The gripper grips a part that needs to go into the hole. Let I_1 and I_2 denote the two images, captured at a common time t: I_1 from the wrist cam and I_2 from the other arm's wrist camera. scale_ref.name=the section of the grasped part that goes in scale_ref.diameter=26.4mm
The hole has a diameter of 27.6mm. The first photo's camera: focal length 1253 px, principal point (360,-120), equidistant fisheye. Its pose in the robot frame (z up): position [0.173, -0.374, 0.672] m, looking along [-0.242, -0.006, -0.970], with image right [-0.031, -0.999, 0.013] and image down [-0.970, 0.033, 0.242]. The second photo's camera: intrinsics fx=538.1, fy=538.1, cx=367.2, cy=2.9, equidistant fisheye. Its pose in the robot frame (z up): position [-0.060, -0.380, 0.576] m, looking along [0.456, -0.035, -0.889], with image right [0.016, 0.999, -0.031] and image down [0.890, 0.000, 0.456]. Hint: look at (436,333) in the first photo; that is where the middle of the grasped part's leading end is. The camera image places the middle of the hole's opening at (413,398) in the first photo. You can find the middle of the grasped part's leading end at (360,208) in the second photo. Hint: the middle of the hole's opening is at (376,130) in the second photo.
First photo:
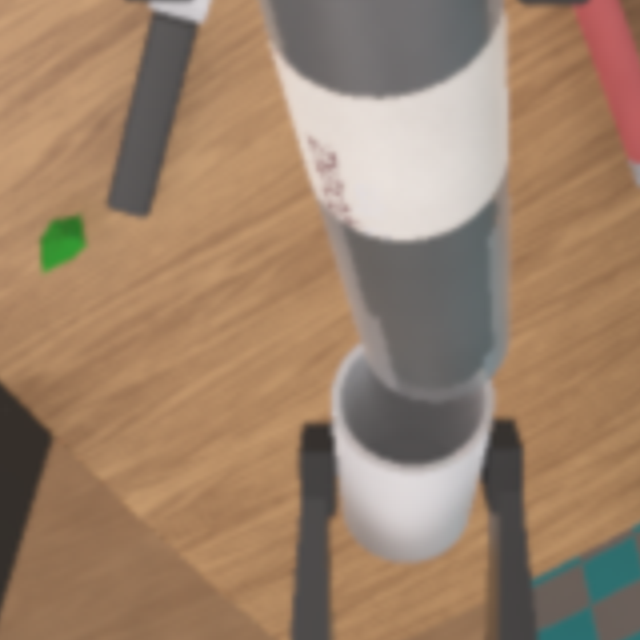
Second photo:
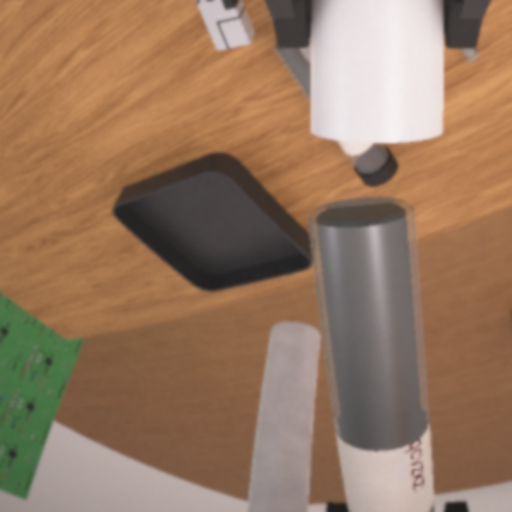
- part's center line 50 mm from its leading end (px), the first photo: (416,209)
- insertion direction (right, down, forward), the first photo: [0.01, 0.70, 0.71]
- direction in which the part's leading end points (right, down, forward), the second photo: [-0.09, -0.99, 0.12]
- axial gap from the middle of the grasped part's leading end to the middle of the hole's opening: 20.8 mm
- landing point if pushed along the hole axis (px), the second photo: (360,127)
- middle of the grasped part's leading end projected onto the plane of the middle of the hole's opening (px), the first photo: (432,376)
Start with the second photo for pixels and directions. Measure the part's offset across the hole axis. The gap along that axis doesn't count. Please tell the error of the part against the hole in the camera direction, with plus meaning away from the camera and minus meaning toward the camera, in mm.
+4.5 mm
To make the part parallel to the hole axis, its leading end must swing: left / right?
right
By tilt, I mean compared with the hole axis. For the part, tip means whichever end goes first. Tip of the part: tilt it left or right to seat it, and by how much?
Right by 5°
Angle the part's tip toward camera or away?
toward
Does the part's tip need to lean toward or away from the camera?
It needs to lean toward the camera.
